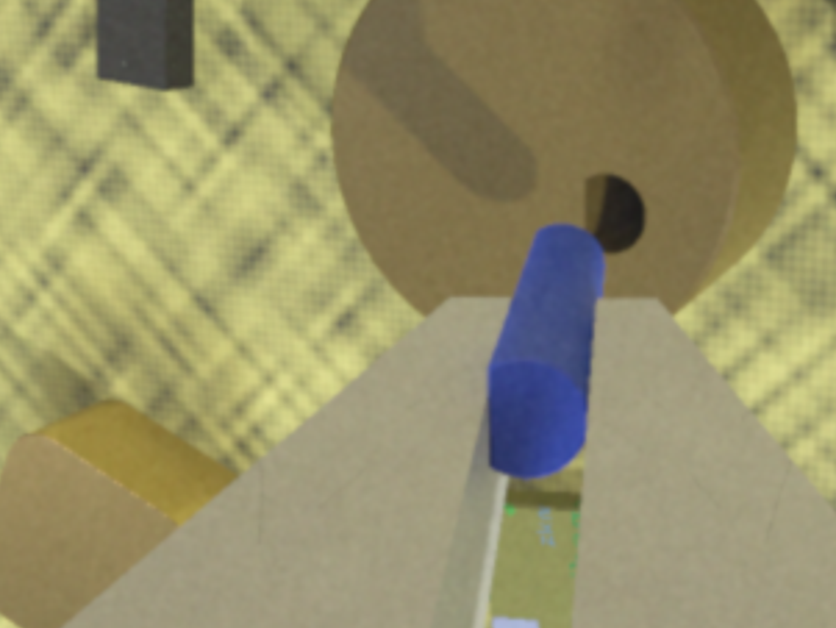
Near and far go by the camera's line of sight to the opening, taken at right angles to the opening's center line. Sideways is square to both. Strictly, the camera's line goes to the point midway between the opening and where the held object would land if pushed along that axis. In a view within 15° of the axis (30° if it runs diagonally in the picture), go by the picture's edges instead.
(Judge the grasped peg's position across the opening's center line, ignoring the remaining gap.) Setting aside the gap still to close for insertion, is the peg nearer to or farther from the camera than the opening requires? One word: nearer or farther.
farther

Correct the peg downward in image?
No

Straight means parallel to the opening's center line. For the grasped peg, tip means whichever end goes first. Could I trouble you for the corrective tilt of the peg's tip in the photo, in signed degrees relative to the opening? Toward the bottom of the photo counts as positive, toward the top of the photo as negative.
+9°

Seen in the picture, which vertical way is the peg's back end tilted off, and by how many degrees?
Down, 9°

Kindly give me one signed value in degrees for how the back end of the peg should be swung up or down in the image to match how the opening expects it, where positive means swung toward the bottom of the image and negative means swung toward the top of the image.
-9°

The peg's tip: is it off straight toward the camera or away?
Away, by 17°.

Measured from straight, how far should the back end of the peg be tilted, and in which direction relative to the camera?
17°, away from the camera
